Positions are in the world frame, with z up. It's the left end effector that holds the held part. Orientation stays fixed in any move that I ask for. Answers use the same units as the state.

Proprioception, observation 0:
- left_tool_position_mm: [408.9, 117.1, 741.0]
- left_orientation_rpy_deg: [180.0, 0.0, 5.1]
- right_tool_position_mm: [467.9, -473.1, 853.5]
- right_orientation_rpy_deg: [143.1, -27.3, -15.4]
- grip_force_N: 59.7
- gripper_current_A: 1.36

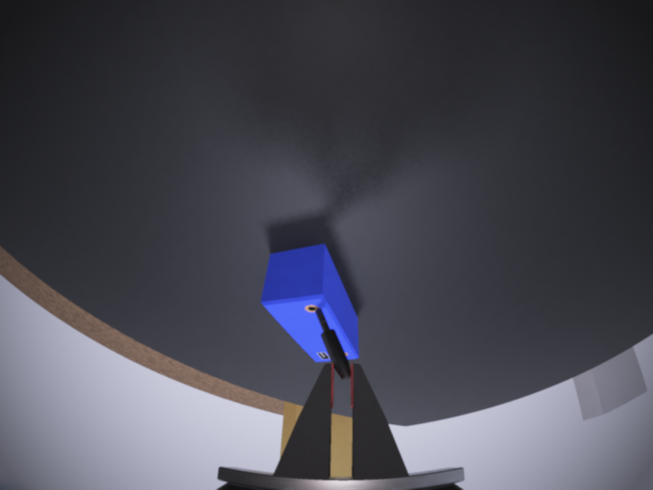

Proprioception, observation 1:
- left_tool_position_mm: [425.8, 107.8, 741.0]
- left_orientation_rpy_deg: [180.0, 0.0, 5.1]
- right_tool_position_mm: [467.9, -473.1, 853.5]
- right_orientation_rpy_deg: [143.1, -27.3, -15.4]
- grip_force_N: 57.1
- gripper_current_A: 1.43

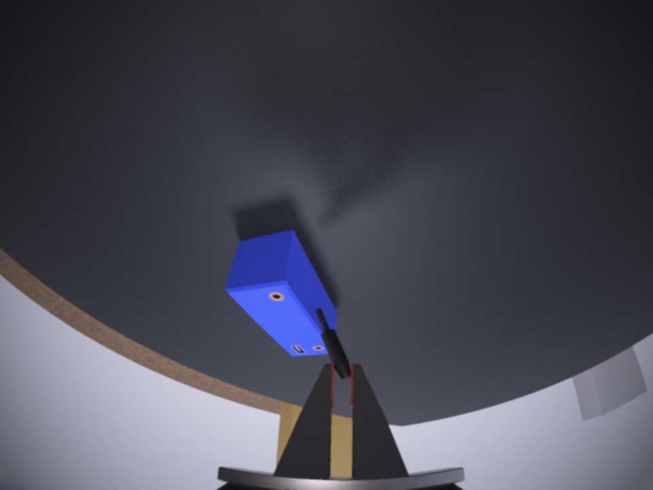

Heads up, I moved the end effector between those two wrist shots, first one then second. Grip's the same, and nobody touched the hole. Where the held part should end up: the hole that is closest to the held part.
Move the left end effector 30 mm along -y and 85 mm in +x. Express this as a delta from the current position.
[85.0, -30.0, 0.0]
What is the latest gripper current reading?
1.43 A
